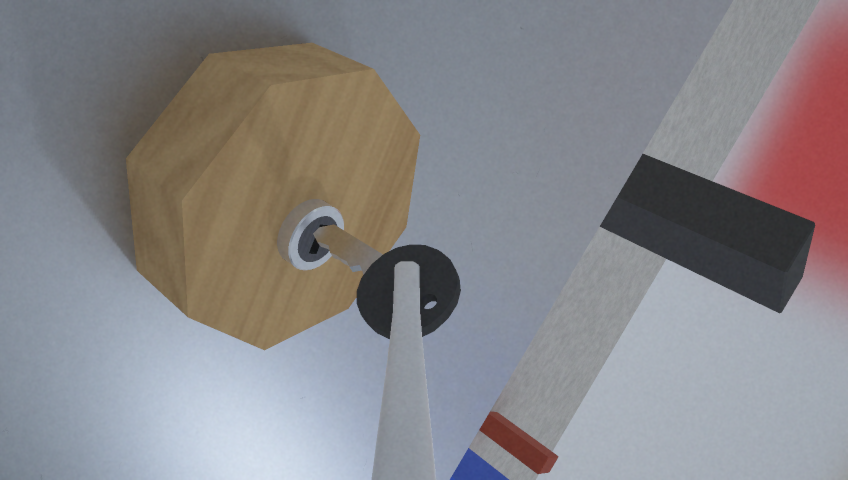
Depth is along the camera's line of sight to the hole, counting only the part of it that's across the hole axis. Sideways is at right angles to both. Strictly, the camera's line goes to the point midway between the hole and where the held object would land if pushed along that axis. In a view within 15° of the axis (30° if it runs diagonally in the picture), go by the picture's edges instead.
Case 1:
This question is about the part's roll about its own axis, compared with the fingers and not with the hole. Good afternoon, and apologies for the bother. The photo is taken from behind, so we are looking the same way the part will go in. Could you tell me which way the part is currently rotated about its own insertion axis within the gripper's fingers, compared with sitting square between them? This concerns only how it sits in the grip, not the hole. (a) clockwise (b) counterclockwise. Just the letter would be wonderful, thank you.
b

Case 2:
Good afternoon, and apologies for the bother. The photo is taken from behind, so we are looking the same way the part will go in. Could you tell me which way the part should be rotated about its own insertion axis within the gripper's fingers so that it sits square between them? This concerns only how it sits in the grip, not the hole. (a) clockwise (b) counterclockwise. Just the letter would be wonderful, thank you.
a

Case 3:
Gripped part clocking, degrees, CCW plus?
+24.1°

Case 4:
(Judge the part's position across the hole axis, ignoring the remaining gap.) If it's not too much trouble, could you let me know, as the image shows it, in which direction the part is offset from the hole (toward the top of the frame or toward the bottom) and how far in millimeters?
Toward the top of the frame, 1.4 mm

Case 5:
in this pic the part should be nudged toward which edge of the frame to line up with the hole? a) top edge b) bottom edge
b

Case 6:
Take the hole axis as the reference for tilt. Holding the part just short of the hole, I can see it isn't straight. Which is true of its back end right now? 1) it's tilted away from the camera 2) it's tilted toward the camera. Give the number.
2

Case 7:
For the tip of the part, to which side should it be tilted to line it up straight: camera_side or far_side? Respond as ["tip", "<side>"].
["tip", "camera_side"]

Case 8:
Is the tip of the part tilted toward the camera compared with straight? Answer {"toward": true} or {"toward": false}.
{"toward": false}

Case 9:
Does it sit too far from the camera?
No.

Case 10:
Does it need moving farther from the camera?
Yes.

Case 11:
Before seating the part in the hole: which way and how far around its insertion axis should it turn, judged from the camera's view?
counterclockwise 35.6°
